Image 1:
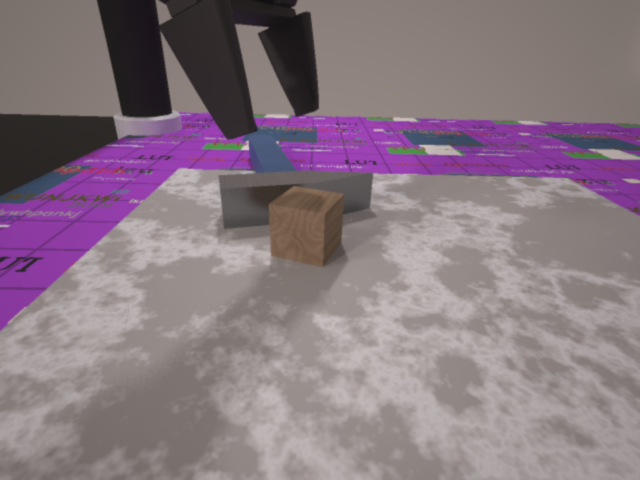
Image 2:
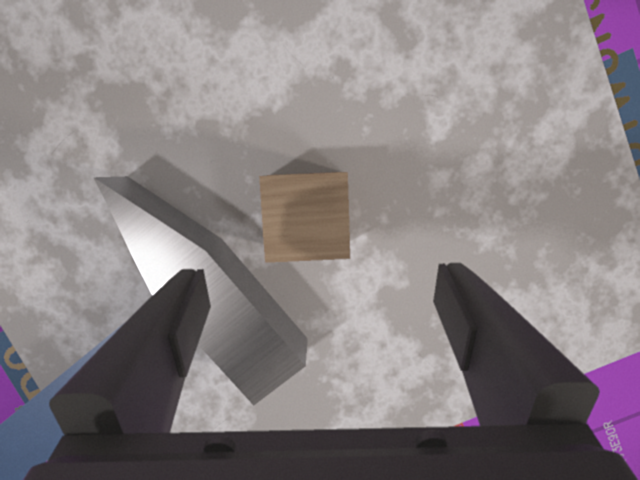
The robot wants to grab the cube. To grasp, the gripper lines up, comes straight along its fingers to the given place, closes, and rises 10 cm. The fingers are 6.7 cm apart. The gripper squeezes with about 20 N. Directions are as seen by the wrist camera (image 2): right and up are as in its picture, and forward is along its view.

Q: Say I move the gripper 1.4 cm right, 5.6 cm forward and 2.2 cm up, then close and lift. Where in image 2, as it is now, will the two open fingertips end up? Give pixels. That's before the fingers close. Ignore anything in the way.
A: (275, 222) and (431, 218)

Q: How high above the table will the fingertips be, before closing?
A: 1.9 cm

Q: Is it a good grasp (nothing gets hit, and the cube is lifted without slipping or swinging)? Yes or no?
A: No
